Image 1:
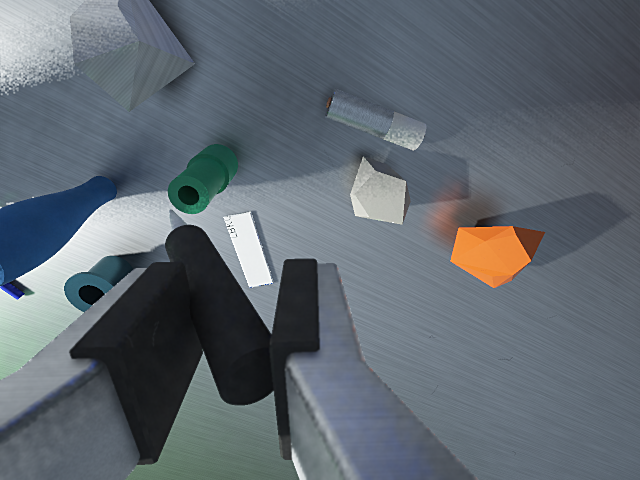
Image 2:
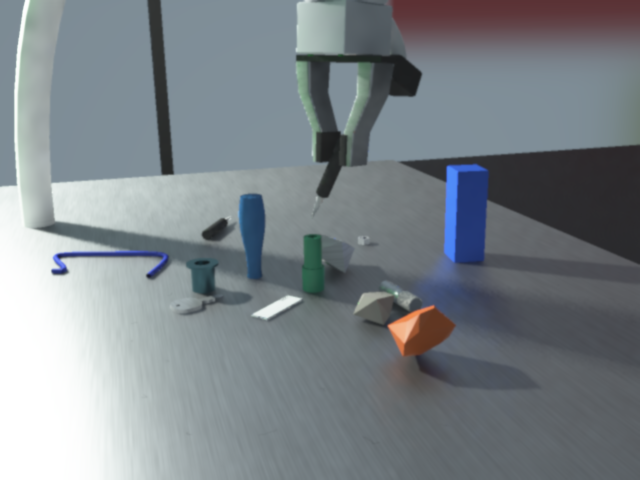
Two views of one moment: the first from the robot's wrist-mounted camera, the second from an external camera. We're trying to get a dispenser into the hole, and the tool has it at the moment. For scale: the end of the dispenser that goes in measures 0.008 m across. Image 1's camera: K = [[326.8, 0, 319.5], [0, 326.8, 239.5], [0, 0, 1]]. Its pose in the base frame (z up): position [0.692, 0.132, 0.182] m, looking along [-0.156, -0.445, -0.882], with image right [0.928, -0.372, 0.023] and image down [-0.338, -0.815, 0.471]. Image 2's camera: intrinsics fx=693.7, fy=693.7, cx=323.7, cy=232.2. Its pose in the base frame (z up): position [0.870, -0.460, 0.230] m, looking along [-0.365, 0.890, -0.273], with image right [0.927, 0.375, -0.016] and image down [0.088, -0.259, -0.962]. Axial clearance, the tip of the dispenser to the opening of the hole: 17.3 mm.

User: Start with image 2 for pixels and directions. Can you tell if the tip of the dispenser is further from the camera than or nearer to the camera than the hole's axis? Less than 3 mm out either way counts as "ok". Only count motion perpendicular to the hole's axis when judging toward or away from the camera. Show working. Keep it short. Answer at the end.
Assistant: Image 2: tip at (311, 218), hole at (312, 236)
Image 1: tip at (171, 211), hole at (188, 195)
Let g be the gap along the axis, d the offset away from image 2's camera, and s the offset to the right in image 2
s ≈ -0.3 mm
In image 2 it looks 16.8 mm out along the axis: 0.96 g + 0.28 d = 16.8
In image 1 it looks -0.6 mm across the axis (right is positive): -1.0 d - 0.04 s = -0.6
Solving: g = 17.3 mm, d = 0.6 mm
Answer: ok
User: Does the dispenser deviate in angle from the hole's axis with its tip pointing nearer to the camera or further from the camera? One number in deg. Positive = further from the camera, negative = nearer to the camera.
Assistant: 22
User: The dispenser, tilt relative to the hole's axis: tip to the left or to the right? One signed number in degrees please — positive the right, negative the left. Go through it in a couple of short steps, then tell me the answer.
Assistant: Tip at (311, 218)
50 mm back along its center line: (330, 175)
If it were straight, that would be at (310, 164)
The difference has a component of 19.6 px to the right
At about 1.12 px/mm, that's 19.6 / 1.12 = 17.5 mm
Its rear end leans asin(17.5 / 50) = 20° that way, so its tip points to the left
Answer: -20
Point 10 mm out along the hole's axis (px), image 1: (180, 204)
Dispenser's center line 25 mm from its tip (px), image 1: (184, 238)
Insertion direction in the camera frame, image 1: [-0.02, -0.47, 0.88]
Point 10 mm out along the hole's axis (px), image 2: (312, 226)
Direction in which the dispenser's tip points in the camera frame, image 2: [-0.34, 0.75, 0.57]
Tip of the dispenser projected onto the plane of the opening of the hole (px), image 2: (312, 236)
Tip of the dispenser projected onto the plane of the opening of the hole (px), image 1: (186, 195)
